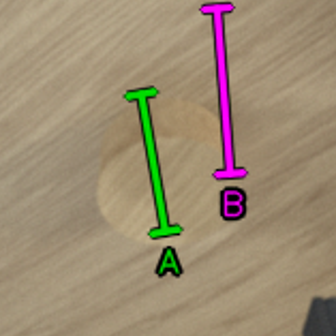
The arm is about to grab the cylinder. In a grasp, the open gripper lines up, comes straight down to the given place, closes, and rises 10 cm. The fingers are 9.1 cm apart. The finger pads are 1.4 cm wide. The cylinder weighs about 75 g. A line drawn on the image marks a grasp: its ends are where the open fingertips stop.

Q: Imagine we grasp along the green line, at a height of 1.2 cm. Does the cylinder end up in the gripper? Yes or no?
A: Yes
